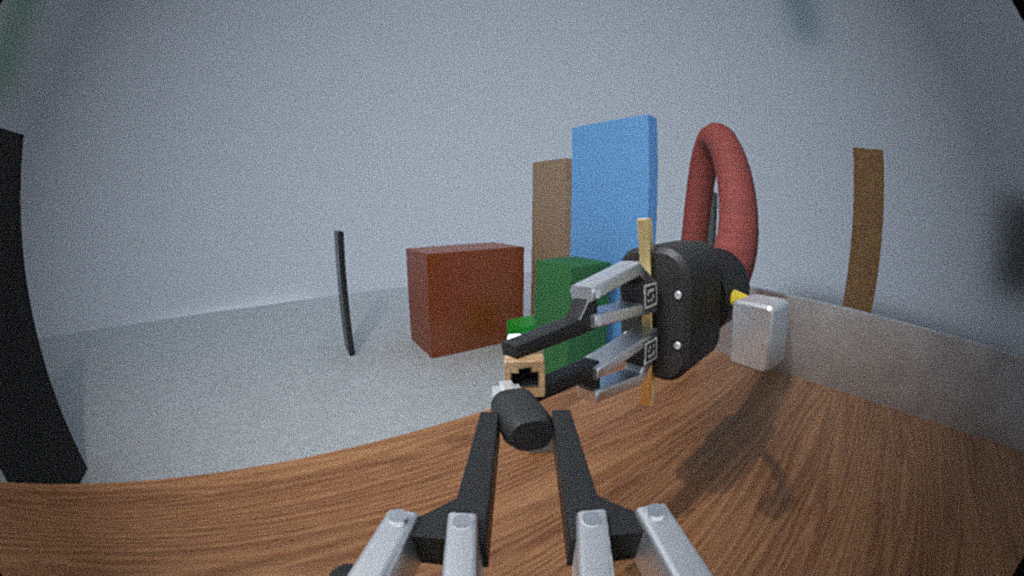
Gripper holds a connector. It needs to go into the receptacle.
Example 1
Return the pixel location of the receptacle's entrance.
[524, 379]

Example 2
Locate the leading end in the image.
[505, 392]

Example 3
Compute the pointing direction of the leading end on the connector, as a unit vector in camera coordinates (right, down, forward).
[-0.20, -0.05, 0.98]

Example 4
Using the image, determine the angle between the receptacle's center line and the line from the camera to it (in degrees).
22

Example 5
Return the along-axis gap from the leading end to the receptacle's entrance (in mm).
5.8

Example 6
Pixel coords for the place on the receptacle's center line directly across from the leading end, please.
[524, 384]

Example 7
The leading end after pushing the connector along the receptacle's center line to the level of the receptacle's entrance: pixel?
[506, 387]

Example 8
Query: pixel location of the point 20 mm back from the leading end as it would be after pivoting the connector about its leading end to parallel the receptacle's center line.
[503, 412]

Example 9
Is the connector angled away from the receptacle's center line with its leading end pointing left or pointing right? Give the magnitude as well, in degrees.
14 degrees left

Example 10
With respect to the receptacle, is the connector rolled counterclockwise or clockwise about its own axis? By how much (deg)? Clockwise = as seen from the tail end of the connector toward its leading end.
0 degrees

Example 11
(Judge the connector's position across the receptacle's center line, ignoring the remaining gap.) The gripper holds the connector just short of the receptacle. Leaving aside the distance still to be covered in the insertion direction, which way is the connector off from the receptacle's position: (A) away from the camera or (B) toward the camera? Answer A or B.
A

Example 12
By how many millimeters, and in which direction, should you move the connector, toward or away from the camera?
4.0 mm toward the camera

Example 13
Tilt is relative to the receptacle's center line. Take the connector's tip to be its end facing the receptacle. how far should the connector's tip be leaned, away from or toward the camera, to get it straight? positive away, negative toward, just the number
-5°
